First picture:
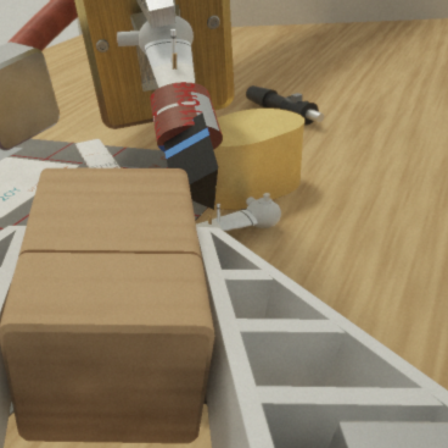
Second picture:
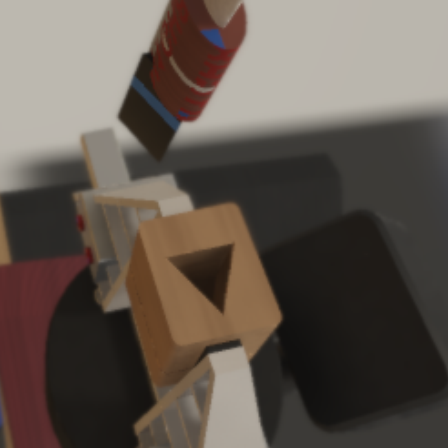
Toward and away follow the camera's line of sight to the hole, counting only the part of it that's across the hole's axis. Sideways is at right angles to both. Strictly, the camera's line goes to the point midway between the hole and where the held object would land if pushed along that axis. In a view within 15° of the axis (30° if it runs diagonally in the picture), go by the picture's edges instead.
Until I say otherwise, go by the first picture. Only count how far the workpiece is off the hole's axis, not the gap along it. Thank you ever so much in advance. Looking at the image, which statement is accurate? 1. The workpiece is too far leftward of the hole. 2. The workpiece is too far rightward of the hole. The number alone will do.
2
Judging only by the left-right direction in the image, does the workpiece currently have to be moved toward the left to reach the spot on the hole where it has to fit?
Yes
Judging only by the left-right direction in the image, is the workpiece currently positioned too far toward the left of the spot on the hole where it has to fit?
No
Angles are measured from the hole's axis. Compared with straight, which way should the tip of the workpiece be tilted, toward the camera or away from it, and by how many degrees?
Toward the camera, 5.9°
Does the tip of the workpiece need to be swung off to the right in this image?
No.
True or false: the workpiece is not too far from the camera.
False
